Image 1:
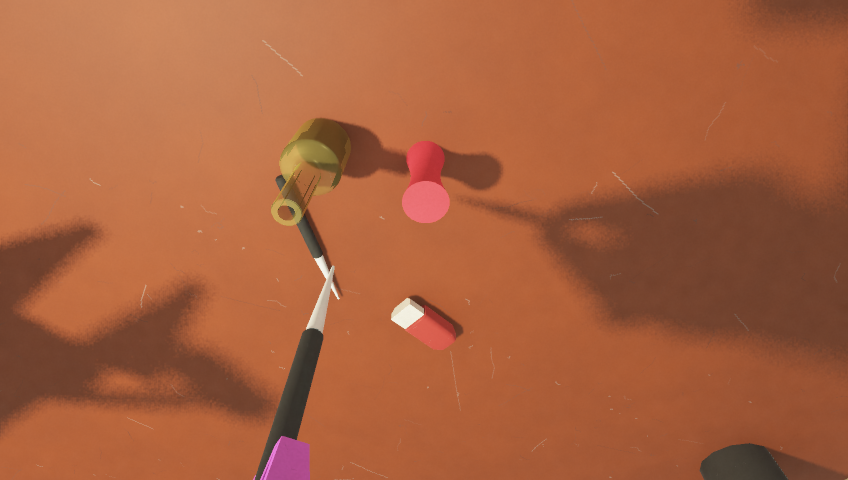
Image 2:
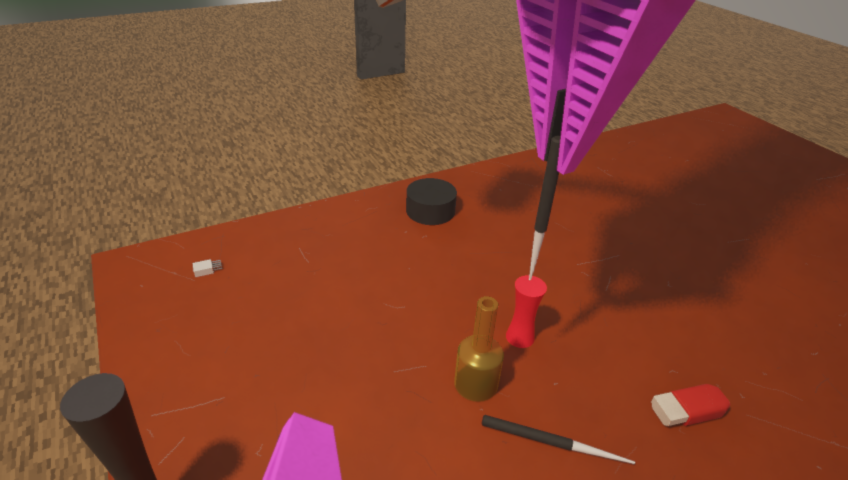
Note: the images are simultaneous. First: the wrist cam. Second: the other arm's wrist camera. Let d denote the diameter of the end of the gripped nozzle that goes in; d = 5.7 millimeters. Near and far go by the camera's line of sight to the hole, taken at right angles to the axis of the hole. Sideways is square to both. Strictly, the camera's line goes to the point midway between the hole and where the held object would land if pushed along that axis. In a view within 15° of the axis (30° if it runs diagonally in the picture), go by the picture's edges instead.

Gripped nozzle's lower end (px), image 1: (333, 266)
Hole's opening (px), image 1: (286, 213)
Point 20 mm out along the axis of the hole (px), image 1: (271, 240)
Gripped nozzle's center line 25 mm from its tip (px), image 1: (320, 309)
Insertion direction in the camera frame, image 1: [0.00, -0.55, 0.84]
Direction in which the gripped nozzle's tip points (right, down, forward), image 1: [0.00, -0.55, 0.84]
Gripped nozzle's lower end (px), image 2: (530, 279)
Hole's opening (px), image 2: (488, 303)
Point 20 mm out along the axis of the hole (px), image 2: (491, 278)
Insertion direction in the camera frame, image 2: [-0.04, 0.79, 0.61]
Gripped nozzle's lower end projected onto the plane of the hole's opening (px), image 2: (526, 295)
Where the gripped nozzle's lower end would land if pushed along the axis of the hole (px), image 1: (338, 248)
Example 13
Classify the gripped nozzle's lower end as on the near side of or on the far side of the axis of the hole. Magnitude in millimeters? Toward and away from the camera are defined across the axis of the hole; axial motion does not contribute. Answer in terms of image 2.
13 mm to the far side
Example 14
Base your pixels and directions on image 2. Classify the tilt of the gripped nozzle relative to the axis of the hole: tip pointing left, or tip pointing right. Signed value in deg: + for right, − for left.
0.0
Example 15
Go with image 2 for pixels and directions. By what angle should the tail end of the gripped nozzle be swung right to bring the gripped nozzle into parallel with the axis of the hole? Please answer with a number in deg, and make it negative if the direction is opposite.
0.0
